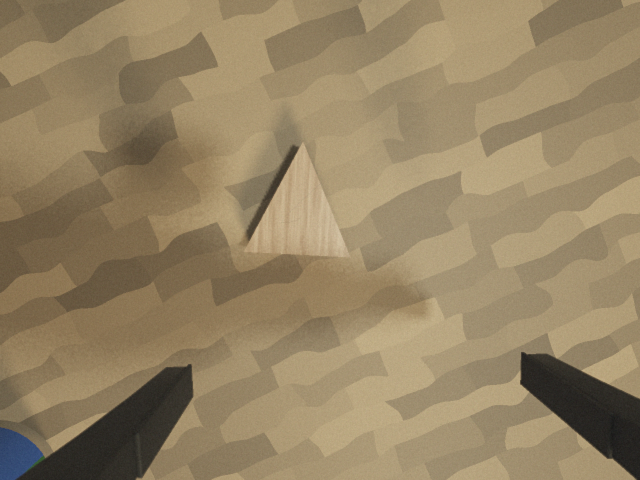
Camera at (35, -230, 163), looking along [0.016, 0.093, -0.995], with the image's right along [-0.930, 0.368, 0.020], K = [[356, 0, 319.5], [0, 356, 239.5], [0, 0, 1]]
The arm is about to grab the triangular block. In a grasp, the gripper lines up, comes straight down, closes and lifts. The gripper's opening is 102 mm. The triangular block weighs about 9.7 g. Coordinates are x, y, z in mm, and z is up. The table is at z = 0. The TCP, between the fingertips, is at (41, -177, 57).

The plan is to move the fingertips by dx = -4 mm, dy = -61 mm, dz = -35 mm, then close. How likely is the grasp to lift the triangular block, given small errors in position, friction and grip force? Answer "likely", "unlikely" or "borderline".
unlikely
